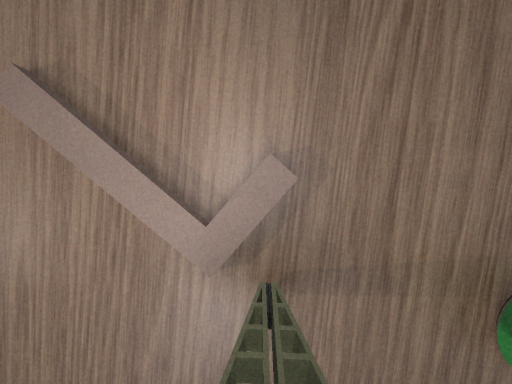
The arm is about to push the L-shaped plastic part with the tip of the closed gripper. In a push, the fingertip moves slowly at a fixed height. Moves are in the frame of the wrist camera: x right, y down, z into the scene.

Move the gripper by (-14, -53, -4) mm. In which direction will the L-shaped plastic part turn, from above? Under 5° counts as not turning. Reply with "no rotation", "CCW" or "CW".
CCW

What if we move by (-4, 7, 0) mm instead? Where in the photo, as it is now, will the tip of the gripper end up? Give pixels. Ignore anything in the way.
(262, 301)
